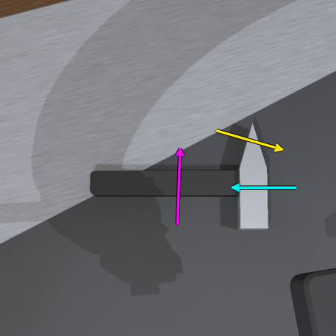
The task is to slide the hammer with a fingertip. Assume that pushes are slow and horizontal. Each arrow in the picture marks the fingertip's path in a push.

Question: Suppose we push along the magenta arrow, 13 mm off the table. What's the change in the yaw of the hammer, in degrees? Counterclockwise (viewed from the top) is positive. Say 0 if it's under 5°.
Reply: -39

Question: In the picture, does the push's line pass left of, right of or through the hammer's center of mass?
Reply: Left of it

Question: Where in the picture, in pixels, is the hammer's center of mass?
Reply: (244, 187)

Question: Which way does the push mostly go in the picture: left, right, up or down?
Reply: up

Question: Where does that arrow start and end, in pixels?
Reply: From (177, 223) to (180, 149)
